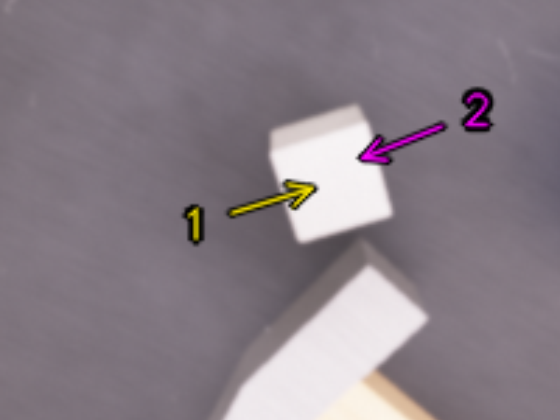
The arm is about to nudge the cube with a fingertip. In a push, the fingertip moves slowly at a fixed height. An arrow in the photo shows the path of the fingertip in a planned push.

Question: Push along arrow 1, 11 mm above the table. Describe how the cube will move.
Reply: It slides, and turns counterclockwise by about 35° (seen from above).
